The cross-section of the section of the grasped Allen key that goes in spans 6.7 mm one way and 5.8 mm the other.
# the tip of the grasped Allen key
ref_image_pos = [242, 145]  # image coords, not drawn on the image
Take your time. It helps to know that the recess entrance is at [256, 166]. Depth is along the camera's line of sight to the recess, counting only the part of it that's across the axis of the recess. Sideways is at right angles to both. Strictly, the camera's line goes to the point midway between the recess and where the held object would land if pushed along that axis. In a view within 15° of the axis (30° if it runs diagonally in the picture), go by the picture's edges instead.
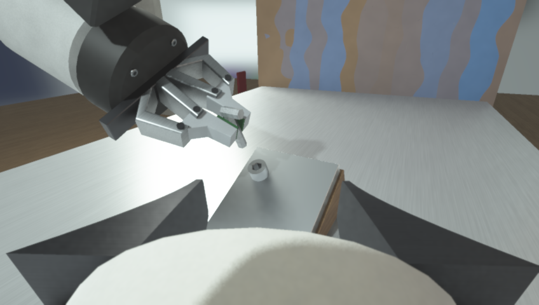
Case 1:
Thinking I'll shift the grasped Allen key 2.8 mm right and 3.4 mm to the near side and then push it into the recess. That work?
Not yet. Roll the grasped Allen key 3° counterclockwise, as seen from its back end. Then make that move, and push it straight in.

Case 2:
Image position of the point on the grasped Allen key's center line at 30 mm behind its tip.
[227, 112]

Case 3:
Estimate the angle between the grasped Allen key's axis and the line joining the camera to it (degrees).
48°

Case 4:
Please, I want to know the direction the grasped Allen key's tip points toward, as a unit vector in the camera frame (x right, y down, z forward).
[0.25, 0.66, 0.71]

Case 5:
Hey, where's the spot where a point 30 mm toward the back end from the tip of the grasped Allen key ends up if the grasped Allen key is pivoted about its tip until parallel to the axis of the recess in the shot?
[227, 112]
